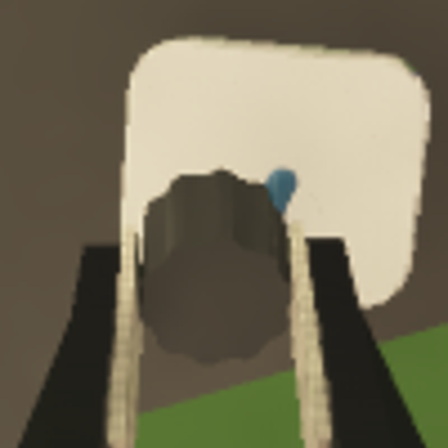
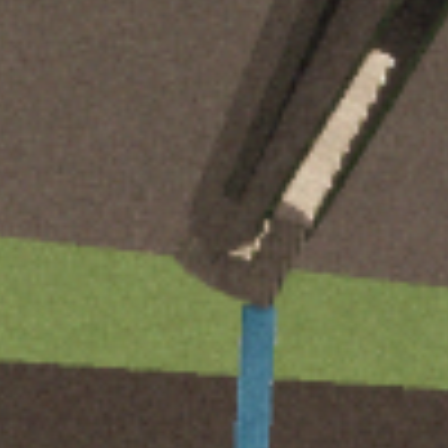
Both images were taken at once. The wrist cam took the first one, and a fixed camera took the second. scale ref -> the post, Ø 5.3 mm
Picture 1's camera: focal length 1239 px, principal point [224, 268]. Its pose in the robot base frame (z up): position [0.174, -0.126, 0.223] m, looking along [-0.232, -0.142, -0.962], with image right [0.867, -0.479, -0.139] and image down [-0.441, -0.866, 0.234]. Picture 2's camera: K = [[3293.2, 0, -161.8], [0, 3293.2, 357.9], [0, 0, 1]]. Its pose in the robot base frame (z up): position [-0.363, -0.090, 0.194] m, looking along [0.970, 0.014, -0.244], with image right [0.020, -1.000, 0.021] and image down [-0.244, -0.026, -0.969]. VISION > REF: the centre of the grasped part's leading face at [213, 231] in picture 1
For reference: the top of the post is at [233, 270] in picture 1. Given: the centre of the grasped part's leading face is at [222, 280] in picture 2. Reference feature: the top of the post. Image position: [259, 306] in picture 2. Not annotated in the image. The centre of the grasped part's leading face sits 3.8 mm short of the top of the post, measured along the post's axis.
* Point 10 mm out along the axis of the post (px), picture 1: [222, 290]
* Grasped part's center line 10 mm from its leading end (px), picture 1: [215, 280]
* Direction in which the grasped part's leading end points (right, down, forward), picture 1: [-0.02, -0.57, 0.82]
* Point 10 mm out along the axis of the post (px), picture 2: [262, 244]
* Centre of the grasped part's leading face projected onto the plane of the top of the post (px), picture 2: [221, 304]
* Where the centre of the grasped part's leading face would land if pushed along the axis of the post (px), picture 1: [218, 224]
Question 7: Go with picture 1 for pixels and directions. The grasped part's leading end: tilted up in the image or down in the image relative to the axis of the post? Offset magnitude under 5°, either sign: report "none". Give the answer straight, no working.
Up
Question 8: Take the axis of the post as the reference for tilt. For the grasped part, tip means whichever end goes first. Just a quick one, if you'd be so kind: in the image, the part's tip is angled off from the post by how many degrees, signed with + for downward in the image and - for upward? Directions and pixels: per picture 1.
-21°
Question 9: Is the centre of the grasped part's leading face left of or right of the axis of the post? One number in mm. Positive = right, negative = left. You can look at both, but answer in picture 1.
-1.9
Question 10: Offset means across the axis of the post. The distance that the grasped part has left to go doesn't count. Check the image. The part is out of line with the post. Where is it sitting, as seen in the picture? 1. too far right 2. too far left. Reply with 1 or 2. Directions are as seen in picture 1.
2
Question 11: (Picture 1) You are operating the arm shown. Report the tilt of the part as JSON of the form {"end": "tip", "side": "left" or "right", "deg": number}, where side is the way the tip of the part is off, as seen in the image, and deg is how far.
{"end": "tip", "side": "left", "deg": 9}
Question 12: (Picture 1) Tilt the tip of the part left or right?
Right
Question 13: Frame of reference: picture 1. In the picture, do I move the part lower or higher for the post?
Move it lower in the picture.
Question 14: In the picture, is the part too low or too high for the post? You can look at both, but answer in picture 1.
It's too high in the picture.
